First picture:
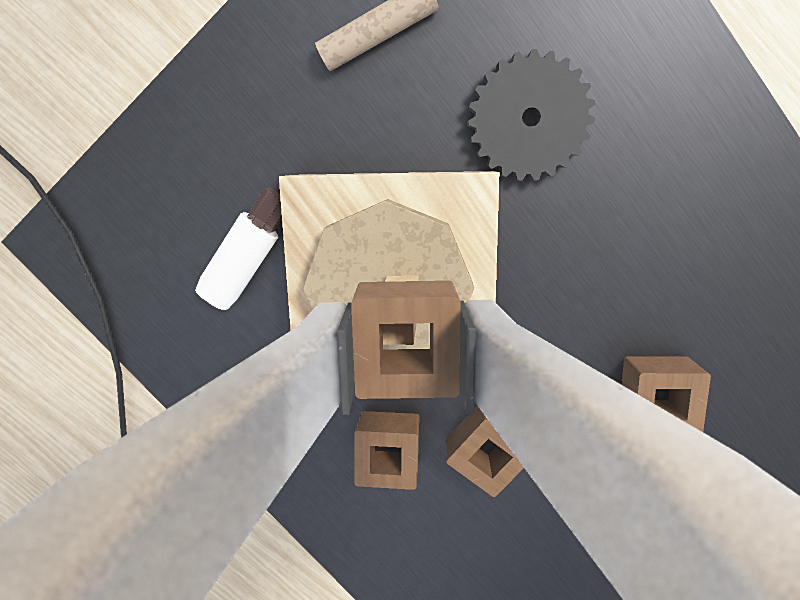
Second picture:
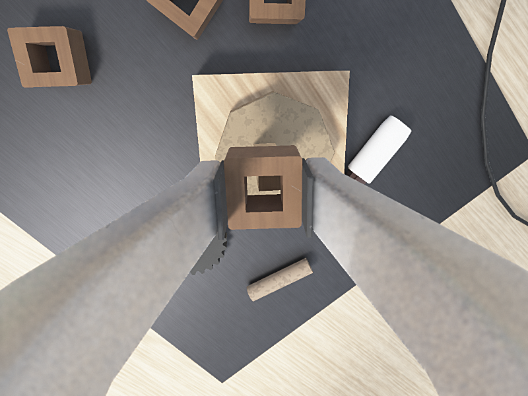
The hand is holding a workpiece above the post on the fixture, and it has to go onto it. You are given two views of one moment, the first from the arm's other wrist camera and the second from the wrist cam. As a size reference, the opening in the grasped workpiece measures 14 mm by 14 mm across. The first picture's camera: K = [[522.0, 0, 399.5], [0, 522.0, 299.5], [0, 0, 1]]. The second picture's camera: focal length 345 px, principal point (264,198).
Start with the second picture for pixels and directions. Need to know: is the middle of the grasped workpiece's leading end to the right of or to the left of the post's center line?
left
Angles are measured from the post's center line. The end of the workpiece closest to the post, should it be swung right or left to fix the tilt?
It should be swung left.
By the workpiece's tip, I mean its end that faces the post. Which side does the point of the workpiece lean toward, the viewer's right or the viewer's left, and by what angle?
The viewer's right, 4°
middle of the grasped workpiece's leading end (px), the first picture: (406,326)
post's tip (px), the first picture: (393,326)
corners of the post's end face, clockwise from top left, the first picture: (373,307), (413,307), (413,344), (374,344)
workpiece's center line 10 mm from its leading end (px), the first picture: (406,337)
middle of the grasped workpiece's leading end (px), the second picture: (263,178)
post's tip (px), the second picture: (272,177)
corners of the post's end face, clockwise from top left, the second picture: (257,164), (286,163), (286,189), (258,191)
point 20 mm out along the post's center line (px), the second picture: (277,193)
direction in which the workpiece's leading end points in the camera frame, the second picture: [-0.01, -0.35, 0.94]
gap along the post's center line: 1.1 mm
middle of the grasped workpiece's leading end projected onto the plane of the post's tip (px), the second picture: (263,178)
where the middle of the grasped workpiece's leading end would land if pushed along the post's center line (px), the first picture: (406,325)
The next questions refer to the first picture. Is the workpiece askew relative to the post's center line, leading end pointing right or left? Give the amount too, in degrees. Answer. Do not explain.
4° left
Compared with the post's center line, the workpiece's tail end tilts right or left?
right
